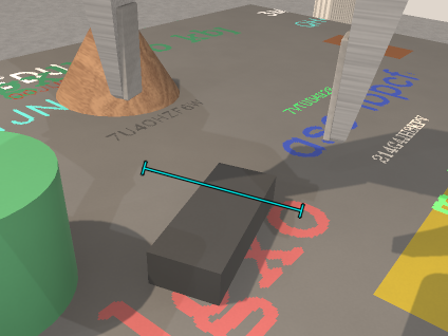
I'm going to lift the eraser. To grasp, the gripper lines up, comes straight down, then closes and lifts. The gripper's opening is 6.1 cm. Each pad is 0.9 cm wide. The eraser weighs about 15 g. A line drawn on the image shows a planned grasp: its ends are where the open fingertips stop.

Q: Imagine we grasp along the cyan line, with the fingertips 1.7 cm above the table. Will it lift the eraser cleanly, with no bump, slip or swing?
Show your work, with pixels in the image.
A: Open fingertips: (144, 168) and (301, 210)
Way in: clear.
Between the pads: nothing. They close 0.3 cm short of it.
Answer: No
